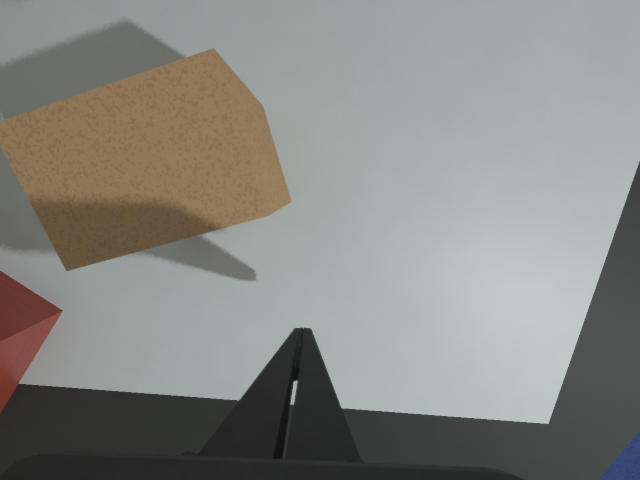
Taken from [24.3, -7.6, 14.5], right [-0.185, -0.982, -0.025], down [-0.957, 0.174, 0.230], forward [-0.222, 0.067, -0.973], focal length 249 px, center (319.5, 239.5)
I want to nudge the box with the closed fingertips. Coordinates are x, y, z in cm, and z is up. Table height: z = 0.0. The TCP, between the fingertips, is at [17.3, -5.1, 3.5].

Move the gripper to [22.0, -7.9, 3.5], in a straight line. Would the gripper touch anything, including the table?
No
